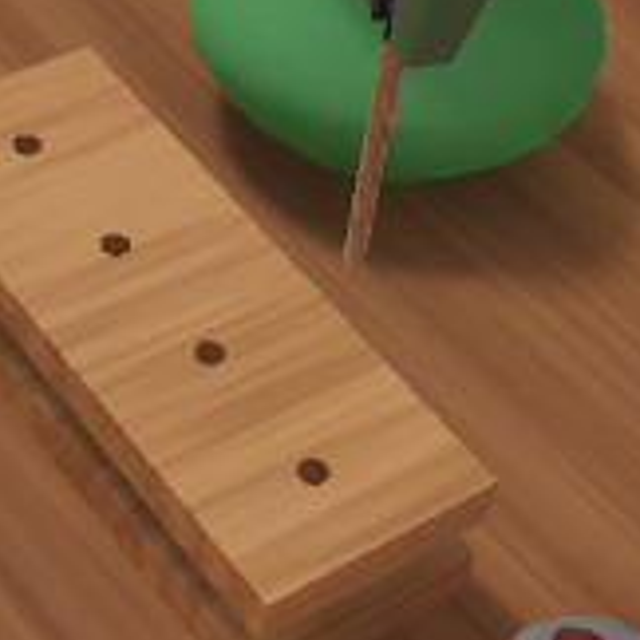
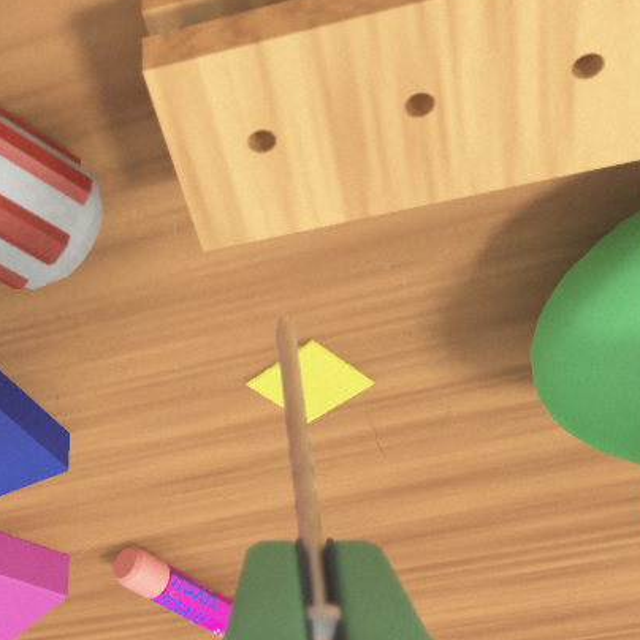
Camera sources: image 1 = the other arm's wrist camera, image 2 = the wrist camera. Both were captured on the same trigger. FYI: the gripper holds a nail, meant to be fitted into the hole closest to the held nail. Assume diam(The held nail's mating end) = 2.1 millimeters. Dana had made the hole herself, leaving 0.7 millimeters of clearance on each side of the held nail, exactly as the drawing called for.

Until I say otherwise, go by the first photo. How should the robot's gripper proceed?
It's lined up and straight, so push it straight in.

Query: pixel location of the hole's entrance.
(313, 471)

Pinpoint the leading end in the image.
(349, 279)

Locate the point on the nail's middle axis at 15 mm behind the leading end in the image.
(372, 160)

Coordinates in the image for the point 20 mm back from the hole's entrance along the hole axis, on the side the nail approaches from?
(338, 344)

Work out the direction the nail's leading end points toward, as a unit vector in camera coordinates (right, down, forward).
[-0.12, 0.65, 0.75]

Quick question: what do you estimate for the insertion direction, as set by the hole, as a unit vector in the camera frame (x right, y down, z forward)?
[-0.12, 0.65, 0.75]

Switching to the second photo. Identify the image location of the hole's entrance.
(261, 142)

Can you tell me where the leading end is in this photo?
(283, 310)

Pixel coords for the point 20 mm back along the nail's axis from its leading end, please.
(301, 461)

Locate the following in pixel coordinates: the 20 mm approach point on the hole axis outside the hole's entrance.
(275, 253)

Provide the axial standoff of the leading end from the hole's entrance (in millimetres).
29.1

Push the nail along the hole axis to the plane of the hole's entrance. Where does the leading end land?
(262, 141)

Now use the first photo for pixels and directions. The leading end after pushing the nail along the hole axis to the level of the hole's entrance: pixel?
(312, 471)
